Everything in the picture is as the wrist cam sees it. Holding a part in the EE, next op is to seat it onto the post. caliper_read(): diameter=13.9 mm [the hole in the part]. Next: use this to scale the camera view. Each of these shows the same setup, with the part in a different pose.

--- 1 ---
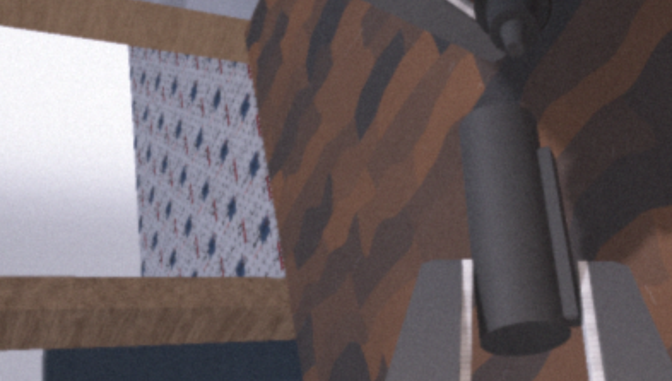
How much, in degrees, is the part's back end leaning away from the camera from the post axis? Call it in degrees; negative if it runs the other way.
20
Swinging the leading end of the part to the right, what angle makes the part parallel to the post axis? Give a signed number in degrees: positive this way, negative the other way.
4
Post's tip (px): [515, 49]
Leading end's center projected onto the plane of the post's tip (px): [495, 59]

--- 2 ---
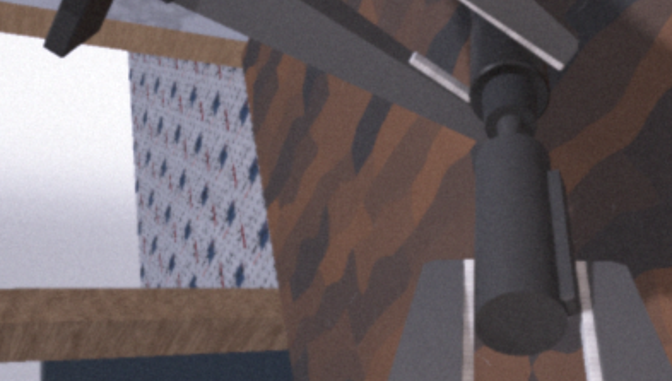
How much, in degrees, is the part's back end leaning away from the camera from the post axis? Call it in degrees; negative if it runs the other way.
0
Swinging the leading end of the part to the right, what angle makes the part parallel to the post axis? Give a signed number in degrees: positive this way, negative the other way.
0
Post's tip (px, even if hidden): [512, 148]
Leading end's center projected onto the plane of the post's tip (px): [512, 148]

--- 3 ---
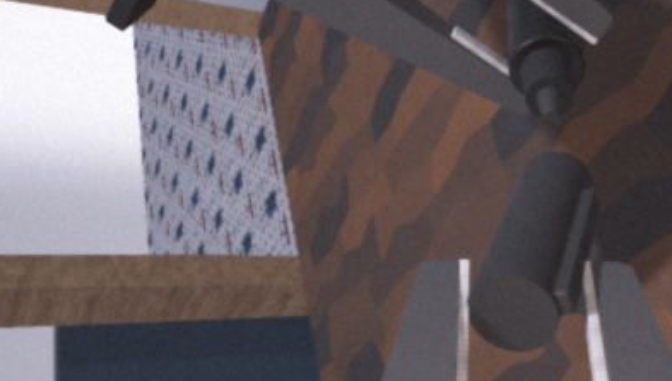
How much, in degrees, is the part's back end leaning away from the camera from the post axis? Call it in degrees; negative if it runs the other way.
-12
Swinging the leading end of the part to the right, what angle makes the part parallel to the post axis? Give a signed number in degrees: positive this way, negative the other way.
-12
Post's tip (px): [551, 118]
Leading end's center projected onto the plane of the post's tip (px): [551, 125]

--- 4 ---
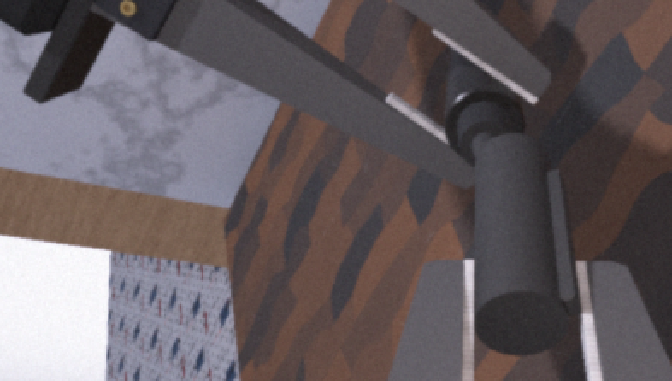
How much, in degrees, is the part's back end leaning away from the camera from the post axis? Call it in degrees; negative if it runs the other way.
14
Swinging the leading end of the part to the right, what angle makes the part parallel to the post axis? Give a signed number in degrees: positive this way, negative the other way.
-3
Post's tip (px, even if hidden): [486, 160]
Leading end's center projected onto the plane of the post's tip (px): [512, 157]

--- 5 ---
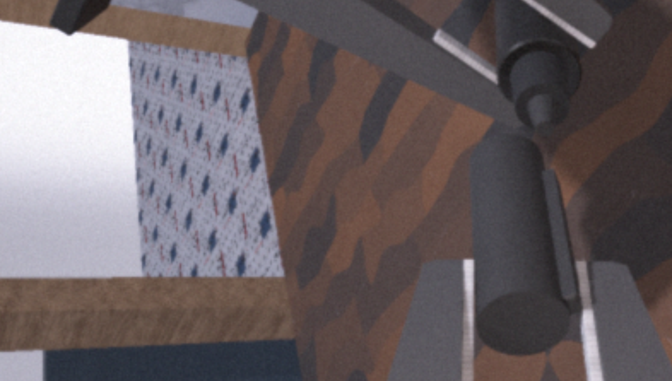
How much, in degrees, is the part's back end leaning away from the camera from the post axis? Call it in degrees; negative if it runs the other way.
-1
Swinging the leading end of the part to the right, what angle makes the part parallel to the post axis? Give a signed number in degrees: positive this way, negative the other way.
2
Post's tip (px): [545, 129]
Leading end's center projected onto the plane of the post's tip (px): [506, 161]
